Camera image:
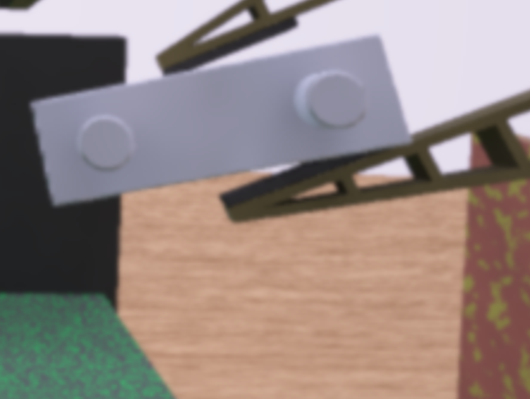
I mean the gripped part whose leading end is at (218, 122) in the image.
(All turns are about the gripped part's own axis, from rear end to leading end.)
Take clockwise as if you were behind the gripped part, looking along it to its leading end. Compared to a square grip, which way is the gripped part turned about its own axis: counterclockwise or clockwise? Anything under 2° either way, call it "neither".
Counterclockwise
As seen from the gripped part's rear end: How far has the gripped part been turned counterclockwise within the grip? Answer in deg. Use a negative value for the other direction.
11
